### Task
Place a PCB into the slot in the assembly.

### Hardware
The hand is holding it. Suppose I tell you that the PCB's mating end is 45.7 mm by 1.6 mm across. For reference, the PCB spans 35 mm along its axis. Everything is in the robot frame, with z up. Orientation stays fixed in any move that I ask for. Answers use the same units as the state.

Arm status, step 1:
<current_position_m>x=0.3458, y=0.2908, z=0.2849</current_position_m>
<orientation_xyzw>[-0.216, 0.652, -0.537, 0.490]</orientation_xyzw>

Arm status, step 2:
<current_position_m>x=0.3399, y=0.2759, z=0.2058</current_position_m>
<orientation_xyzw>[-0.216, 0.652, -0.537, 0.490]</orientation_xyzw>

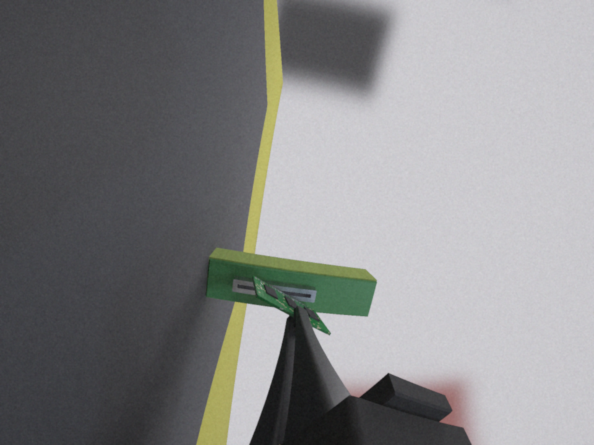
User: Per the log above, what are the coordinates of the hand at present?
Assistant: x=0.3399, y=0.2759, z=0.2058

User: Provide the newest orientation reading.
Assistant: [-0.216, 0.652, -0.537, 0.490]
